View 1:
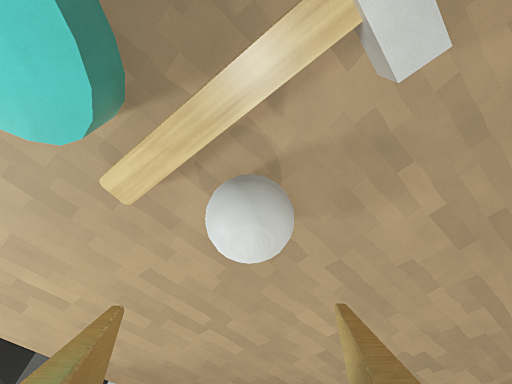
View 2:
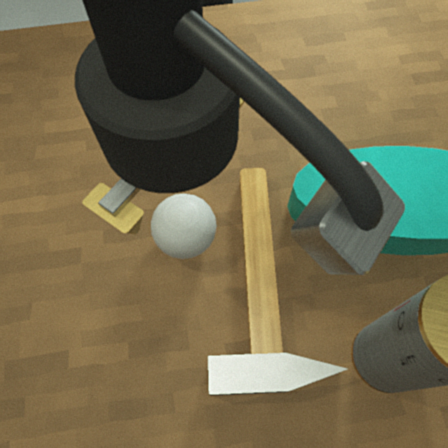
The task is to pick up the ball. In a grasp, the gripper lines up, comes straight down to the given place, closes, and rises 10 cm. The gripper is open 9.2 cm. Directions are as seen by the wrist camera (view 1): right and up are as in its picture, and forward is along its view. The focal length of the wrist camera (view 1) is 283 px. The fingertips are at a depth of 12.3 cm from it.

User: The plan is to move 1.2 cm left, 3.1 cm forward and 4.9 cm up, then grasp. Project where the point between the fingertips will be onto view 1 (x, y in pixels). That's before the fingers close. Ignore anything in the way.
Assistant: (213, 194)

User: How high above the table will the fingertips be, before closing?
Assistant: 3.6 cm

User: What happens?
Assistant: A finger catches its edge, and pushes it aside.

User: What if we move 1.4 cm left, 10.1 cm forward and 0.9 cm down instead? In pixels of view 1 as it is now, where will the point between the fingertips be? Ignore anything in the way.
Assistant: (224, 266)

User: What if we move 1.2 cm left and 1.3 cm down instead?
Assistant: (203, 337)

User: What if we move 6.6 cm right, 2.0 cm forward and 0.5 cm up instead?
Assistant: (362, 280)

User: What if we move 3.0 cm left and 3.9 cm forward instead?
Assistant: (183, 279)

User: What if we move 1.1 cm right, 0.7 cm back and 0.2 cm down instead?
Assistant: (255, 319)

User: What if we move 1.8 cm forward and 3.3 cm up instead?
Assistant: (233, 227)

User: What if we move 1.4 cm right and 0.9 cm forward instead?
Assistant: (261, 299)
